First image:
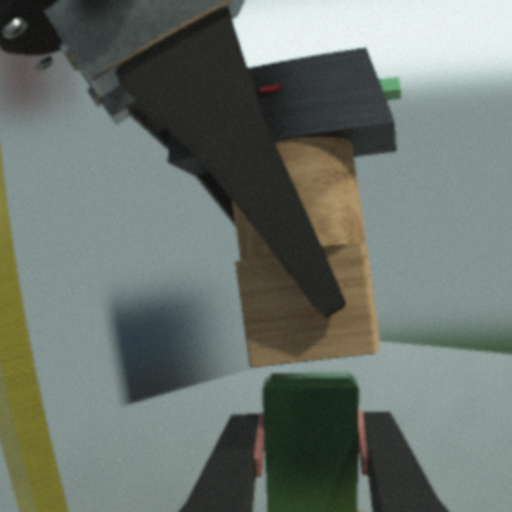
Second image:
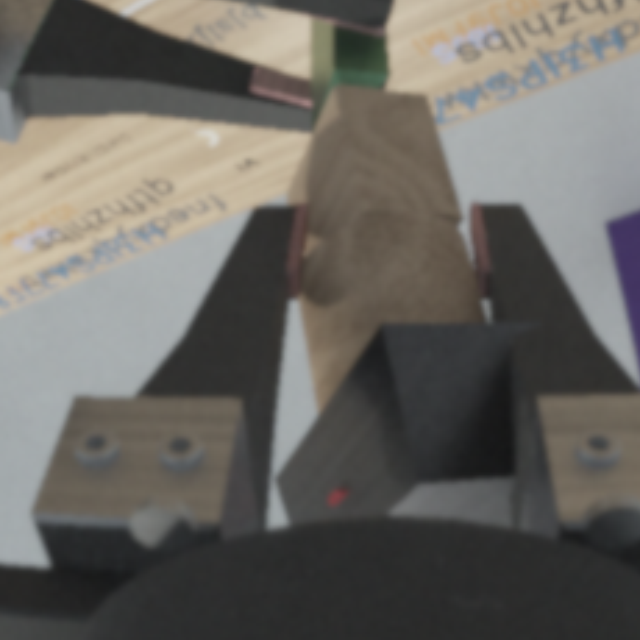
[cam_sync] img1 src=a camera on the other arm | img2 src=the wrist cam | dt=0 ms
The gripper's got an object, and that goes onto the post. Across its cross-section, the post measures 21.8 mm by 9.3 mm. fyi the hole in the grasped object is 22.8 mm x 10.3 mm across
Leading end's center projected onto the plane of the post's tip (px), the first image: x=317, y=374
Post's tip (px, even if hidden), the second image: x=349, y=121
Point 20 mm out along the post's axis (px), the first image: x=308, y=289
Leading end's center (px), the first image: x=317, y=357
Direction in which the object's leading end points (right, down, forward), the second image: [-0.18, -0.83, 0.53]
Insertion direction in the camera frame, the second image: [-0.04, -0.88, 0.47]

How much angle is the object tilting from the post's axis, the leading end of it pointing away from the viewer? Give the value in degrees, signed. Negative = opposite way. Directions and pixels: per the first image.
-6.8

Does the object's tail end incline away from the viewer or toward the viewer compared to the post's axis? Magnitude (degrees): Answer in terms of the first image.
Away, 6.8 deg

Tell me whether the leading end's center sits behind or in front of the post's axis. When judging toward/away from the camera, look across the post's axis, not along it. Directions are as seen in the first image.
Behind
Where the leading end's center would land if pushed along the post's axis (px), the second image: x=352, y=127

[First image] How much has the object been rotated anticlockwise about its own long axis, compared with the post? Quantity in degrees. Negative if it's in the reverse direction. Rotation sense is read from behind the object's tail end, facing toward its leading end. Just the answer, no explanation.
-8.3
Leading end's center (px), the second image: x=353, y=146

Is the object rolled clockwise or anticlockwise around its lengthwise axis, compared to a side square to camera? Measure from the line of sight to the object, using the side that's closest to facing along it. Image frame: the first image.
Clockwise

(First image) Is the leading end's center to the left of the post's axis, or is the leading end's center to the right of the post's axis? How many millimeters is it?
Right, 1.6 mm

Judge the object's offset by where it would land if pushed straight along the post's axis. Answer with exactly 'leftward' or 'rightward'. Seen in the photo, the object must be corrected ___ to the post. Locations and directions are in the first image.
leftward

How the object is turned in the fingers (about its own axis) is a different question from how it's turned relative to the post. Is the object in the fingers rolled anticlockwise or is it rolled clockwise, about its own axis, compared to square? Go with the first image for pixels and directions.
Clockwise

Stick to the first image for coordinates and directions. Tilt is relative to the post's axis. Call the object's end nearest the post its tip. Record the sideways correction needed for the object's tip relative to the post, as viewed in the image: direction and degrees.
Left, 6.5°

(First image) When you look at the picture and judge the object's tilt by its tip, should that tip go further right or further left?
The tip should go further left.
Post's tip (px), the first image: x=310, y=375
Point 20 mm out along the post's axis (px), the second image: x=353, y=225
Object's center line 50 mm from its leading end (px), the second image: x=415, y=422
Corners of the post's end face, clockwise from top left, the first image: x=272, y=373, x=348, y=371, x=349, y=377, x=270, y=378
